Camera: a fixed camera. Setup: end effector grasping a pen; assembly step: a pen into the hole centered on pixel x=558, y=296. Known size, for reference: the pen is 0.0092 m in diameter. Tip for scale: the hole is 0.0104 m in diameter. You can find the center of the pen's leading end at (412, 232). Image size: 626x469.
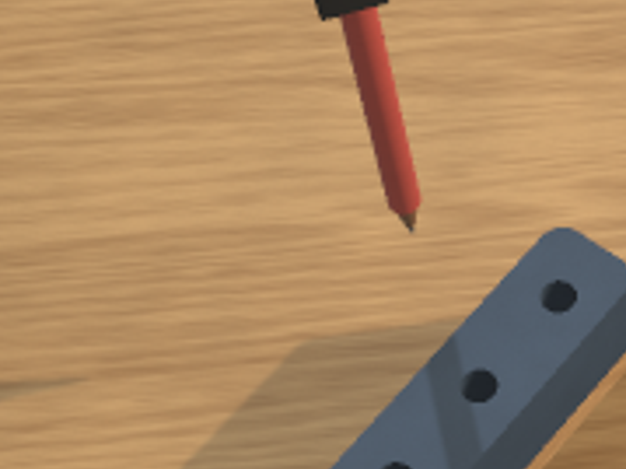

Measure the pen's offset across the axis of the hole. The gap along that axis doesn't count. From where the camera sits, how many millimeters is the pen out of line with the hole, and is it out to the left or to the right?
36 mm, to the left
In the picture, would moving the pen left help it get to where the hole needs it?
No
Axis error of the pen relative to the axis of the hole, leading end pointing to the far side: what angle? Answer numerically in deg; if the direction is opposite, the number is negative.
0
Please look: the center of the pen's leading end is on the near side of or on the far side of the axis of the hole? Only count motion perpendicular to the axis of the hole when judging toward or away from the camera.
far side
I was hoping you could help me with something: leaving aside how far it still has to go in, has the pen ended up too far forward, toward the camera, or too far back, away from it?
back
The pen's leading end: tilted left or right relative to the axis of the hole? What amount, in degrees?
0°
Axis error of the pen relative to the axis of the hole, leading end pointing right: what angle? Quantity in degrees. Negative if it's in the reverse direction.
0
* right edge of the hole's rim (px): (576, 293)
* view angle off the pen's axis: 31°
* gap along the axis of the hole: 10 mm
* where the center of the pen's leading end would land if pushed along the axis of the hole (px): (416, 249)
